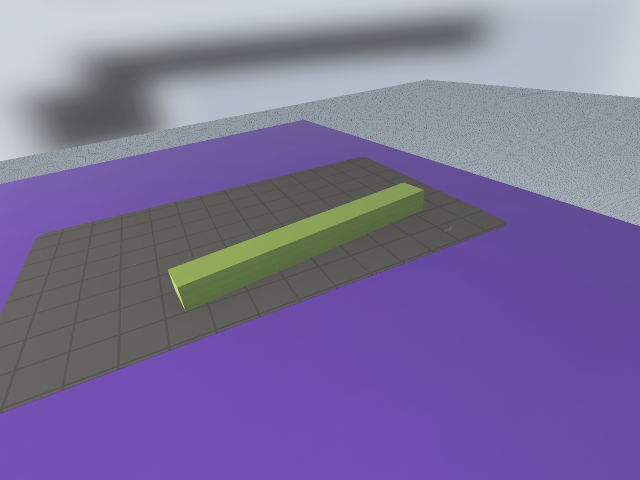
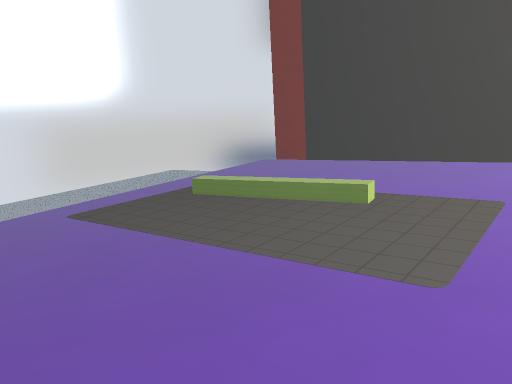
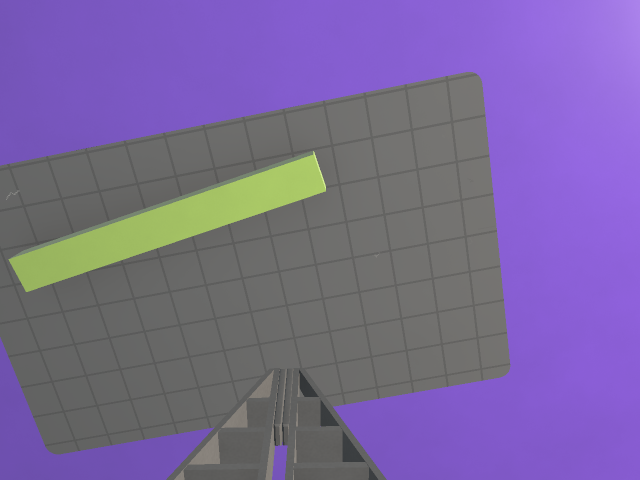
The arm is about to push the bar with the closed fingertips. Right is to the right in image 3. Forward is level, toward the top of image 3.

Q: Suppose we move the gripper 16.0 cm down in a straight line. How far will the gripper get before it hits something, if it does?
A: All the way
